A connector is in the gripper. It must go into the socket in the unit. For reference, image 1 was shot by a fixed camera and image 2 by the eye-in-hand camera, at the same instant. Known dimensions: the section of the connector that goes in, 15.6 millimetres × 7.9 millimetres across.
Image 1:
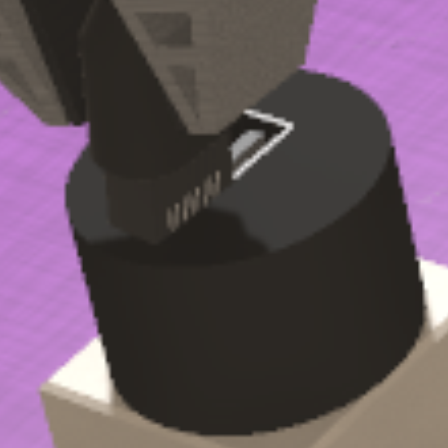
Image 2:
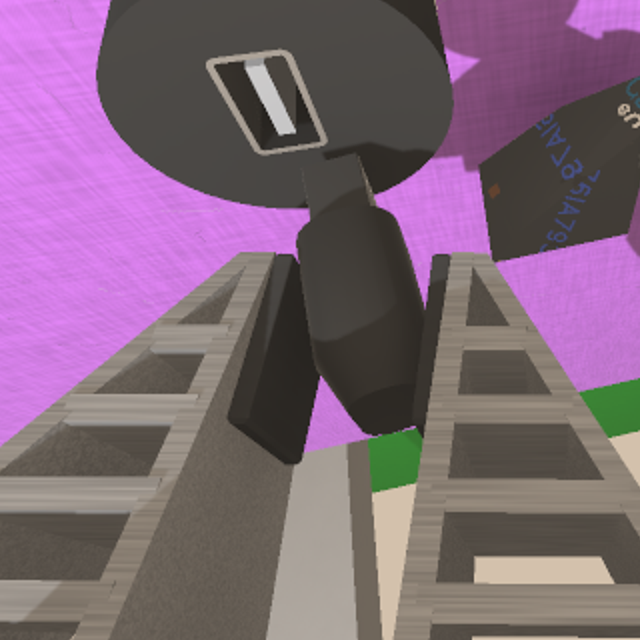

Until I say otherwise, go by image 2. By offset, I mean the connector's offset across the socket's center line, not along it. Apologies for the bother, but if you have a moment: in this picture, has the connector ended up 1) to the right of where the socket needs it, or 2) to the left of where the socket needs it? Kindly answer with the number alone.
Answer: 1
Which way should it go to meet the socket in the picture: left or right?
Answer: Left
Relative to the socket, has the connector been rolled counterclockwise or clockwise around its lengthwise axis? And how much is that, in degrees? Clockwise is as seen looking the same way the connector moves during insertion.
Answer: 1° counterclockwise
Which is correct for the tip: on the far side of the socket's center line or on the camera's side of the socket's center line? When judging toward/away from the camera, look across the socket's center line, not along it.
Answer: Far side
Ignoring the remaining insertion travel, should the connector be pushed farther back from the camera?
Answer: No.
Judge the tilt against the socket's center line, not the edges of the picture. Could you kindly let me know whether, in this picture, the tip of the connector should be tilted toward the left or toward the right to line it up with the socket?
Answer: The tip should be tilted toward the right.
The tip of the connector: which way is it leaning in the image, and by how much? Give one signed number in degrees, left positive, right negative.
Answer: 6°
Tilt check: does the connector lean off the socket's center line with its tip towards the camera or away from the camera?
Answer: Away
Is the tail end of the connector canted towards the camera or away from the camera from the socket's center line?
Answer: Towards
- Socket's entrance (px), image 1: (225, 152)
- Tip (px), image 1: (172, 204)
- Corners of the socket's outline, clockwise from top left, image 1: (161, 178), (240, 112), (288, 127), (209, 194)
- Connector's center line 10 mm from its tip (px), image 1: (166, 142)
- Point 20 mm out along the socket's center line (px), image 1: (195, 30)
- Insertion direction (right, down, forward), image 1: [0.11, 0.86, 0.49]
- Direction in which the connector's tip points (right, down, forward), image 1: [-0.03, 0.86, 0.51]
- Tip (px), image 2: (344, 193)
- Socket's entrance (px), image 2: (272, 106)
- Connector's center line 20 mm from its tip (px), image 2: (368, 302)
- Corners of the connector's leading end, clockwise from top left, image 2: (300, 166), (356, 151), (381, 217), (333, 230)
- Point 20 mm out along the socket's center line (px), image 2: (271, 231)
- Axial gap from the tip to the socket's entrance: 4.0 mm
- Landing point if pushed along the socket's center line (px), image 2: (342, 172)
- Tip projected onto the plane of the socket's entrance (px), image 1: (178, 229)
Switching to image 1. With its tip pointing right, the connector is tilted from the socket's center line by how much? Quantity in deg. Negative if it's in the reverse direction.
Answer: -7
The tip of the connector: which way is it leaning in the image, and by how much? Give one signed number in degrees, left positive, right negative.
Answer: 7°
